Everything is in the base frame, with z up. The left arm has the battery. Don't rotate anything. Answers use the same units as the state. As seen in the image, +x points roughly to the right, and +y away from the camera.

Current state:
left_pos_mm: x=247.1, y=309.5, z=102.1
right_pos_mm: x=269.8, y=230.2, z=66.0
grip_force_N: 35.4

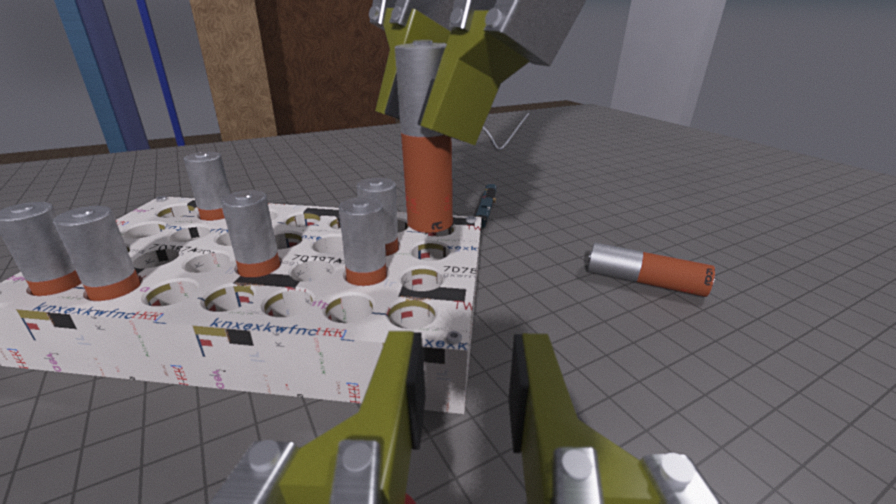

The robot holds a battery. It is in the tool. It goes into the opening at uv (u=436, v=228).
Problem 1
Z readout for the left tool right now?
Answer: 102.1

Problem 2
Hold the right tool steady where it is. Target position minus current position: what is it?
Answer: x=0.0, y=0.0, z=0.0
